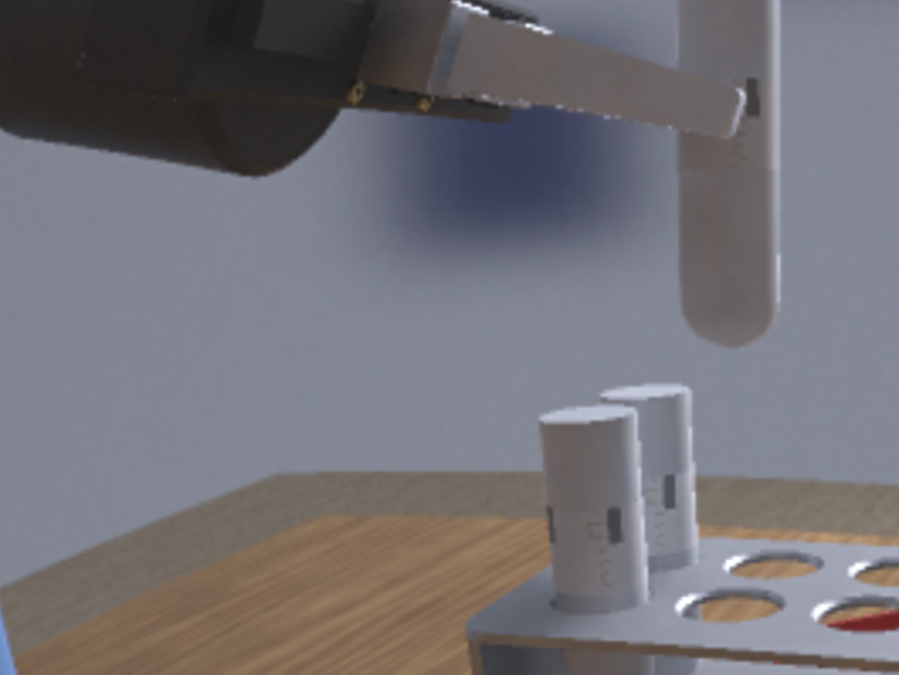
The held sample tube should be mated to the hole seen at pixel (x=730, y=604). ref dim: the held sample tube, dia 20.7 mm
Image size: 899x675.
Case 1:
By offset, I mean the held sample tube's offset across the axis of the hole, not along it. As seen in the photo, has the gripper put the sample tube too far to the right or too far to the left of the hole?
It has put it too far to the right.

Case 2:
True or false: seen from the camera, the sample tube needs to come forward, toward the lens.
True

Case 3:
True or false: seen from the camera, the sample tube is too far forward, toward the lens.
False
